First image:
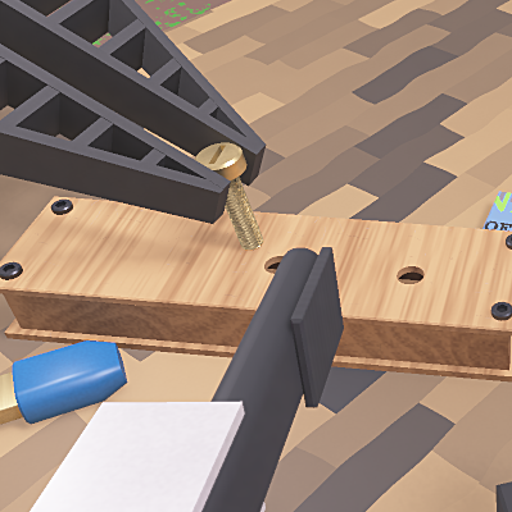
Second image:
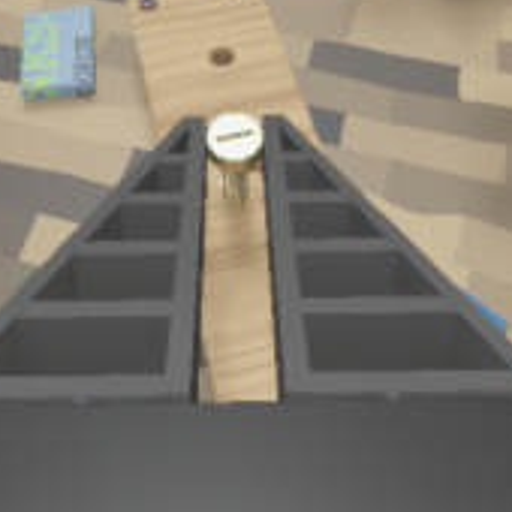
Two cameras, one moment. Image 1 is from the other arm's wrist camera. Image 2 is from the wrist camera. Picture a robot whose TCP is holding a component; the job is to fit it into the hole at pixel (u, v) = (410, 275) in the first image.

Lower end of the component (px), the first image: x=252, y=243
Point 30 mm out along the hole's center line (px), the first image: x=399, y=178
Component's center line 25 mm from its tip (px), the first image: x=221, y=165
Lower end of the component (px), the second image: x=235, y=198
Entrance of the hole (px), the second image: x=222, y=56
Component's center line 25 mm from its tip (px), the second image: x=234, y=143
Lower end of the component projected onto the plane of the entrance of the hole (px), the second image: x=235, y=199
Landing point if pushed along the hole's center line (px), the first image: x=253, y=244

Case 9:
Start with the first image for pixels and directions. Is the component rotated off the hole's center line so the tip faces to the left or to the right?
Right

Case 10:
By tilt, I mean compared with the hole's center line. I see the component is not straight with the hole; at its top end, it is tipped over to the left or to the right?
It is tipped to the left.

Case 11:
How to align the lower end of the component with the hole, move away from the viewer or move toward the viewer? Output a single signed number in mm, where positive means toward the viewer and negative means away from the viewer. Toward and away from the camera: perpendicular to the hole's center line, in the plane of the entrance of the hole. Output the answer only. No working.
23

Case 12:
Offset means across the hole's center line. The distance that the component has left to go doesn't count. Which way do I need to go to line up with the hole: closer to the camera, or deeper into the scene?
Closer to the camera.
